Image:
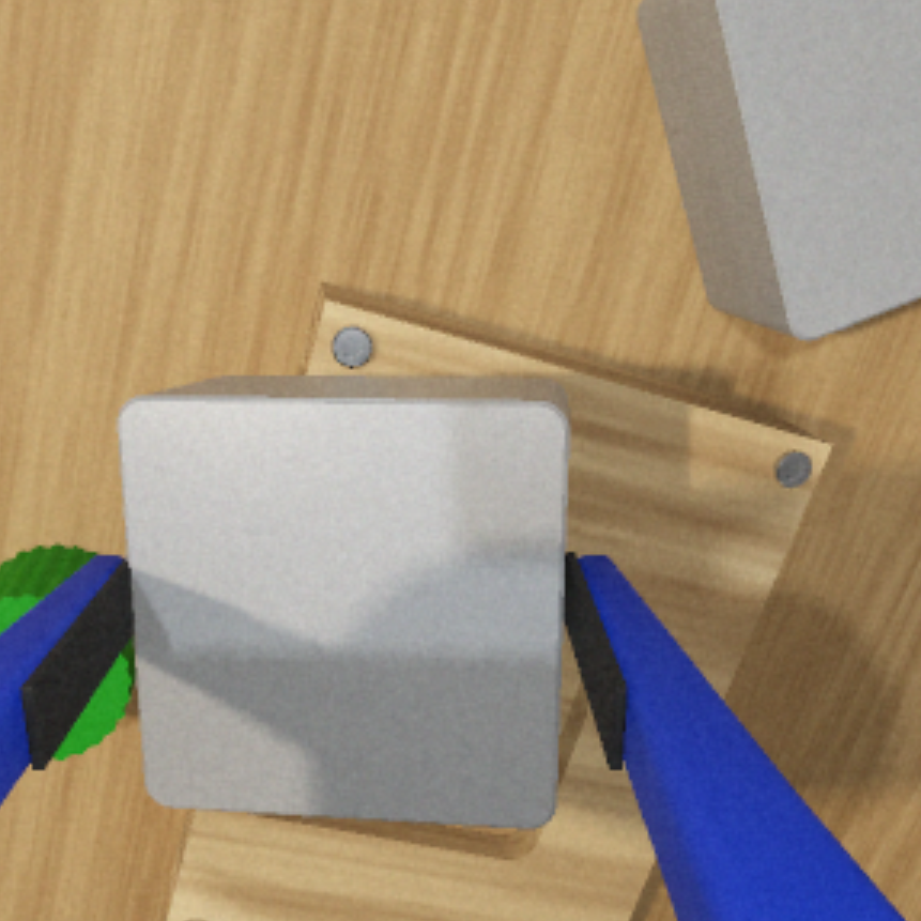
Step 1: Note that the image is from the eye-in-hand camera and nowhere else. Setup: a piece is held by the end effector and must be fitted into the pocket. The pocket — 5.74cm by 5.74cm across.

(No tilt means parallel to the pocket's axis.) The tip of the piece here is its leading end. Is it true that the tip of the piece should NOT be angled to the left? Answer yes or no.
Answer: no
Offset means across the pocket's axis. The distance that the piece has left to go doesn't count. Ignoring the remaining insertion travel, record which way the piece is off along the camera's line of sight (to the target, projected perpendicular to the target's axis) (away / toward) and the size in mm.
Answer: Toward, 32.1 mm
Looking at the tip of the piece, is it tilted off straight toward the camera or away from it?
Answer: Away
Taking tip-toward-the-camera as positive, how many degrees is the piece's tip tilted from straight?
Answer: -10 degrees
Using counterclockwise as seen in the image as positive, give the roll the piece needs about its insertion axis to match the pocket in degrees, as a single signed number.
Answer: -17
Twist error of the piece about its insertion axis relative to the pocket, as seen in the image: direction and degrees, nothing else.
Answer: counterclockwise 17°
